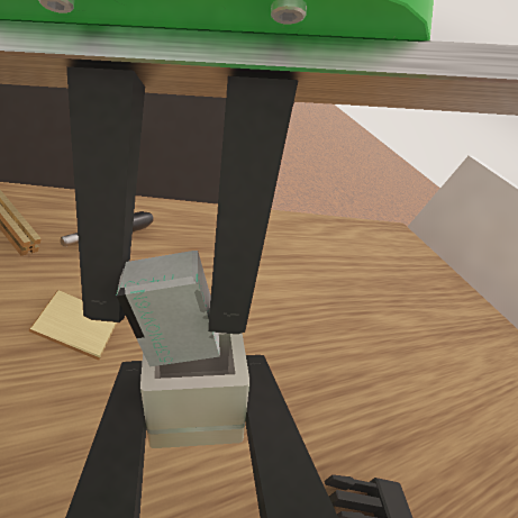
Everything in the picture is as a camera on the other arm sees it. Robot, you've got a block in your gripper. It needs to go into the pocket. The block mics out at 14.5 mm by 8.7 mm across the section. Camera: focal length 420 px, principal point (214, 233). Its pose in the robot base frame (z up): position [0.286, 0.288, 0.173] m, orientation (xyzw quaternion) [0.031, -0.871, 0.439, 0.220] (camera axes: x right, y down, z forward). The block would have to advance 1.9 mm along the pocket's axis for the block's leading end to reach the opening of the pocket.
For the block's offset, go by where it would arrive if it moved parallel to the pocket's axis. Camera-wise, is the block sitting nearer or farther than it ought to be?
farther
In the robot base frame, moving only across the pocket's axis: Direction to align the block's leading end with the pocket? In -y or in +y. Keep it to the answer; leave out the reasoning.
+y
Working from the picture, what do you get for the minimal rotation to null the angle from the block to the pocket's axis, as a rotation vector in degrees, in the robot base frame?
[0, -12, 0]
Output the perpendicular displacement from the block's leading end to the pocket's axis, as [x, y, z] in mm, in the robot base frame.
[-1.5, 0.8, 0.7]
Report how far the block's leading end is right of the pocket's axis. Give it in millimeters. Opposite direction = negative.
-1.7
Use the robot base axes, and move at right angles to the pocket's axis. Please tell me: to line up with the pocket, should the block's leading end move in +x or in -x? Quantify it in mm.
-x, 1.5 mm
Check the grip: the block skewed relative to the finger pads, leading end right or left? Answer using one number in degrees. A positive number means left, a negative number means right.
-12
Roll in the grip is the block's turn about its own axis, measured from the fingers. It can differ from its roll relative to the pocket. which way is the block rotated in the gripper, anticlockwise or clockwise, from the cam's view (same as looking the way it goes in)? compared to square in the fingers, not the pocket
anticlockwise
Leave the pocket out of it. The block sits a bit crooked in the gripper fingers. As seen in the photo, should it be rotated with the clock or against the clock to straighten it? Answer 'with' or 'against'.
with
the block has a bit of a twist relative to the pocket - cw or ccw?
cw
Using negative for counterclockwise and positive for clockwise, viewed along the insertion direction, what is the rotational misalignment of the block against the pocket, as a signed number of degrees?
+2°
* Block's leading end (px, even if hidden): (186, 346)
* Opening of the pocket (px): (194, 355)
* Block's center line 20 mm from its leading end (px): (161, 279)
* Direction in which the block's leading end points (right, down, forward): [0.19, 0.78, 0.60]
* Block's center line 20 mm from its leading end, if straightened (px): (183, 275)
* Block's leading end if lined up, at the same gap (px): (194, 349)
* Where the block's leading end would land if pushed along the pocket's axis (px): (186, 352)
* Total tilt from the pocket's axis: 12°
